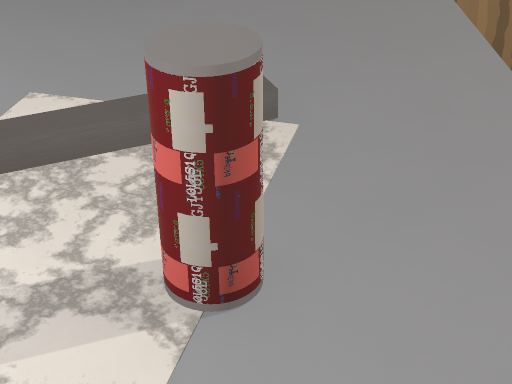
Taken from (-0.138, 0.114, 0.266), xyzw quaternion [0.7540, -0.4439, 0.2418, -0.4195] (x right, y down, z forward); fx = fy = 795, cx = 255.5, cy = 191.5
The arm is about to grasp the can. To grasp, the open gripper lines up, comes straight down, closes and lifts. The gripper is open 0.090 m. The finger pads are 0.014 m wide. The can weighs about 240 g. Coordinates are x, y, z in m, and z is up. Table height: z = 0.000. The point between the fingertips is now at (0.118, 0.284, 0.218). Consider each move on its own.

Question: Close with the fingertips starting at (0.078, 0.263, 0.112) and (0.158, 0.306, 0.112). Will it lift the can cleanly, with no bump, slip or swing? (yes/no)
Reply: no

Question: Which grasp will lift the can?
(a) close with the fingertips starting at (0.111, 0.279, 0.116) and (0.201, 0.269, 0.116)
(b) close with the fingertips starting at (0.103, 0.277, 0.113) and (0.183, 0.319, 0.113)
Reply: (b)

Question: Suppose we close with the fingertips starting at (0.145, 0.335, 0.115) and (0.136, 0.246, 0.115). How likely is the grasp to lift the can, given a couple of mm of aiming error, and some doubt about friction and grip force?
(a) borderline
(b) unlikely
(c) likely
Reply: c

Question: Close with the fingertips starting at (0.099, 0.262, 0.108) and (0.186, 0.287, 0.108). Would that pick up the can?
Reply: No.

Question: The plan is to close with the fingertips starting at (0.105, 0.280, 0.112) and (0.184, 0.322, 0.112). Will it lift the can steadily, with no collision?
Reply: Yes

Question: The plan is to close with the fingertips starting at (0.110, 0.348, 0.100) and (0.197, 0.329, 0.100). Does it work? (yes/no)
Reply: no

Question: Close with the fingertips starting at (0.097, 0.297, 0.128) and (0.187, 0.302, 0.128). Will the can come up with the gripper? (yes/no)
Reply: yes

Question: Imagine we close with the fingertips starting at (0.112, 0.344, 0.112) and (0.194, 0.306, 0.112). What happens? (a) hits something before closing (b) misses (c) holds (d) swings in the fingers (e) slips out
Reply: e

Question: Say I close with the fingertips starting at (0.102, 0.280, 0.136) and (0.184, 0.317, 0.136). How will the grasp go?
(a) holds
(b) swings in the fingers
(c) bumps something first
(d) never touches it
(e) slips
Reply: d

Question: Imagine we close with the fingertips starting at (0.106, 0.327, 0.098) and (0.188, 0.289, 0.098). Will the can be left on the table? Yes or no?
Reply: No

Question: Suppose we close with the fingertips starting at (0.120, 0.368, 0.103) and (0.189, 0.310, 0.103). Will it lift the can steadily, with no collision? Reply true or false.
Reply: false
